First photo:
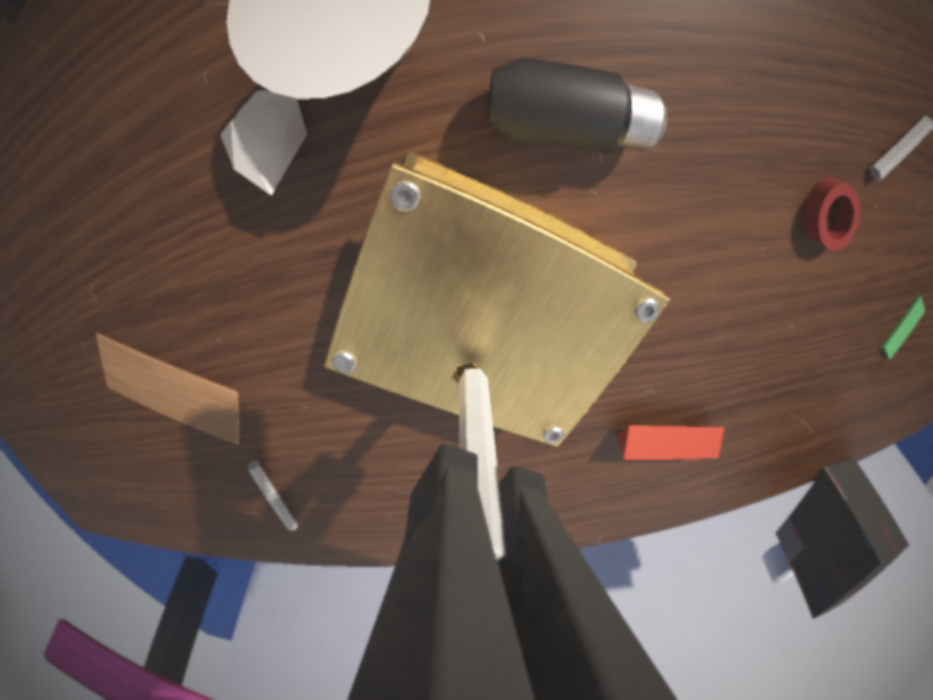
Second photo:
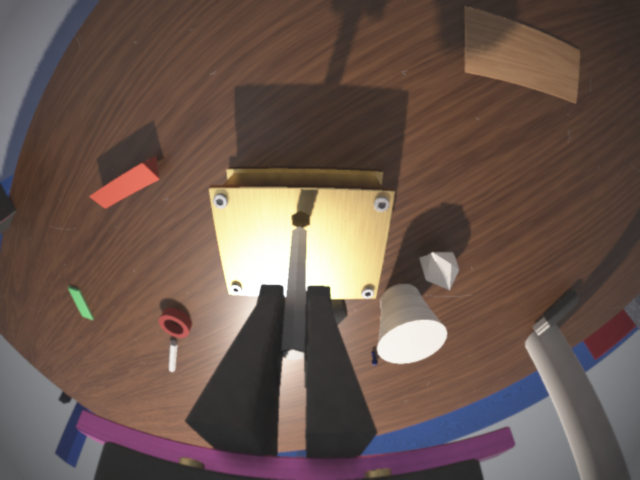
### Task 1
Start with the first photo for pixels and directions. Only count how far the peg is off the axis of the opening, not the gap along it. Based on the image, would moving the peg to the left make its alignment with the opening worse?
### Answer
No
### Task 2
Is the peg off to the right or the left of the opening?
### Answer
It's off to the right.
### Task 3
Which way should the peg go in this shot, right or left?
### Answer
It should go left.
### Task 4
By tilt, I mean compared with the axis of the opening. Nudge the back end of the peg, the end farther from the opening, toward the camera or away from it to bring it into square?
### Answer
Away from it
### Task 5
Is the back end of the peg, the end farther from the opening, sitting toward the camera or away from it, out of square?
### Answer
Toward the camera
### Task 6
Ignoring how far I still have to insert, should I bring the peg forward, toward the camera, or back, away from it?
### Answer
I should bring it back.
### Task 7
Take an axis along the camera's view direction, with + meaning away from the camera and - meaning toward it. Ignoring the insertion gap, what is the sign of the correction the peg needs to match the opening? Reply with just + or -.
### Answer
+
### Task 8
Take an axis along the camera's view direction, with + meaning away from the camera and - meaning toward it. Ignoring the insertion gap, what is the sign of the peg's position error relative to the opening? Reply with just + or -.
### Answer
-
